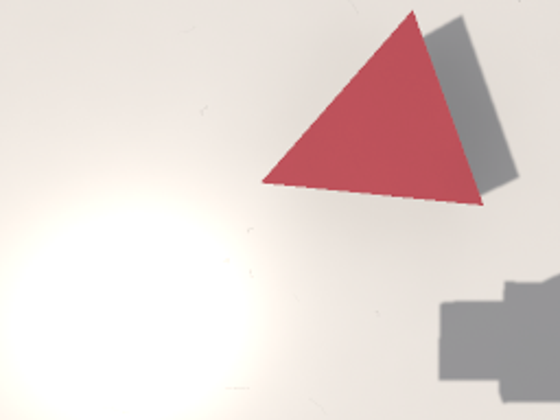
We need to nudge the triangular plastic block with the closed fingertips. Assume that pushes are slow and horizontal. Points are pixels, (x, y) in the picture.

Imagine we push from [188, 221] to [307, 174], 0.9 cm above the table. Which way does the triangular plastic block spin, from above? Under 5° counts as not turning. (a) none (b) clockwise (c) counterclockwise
a
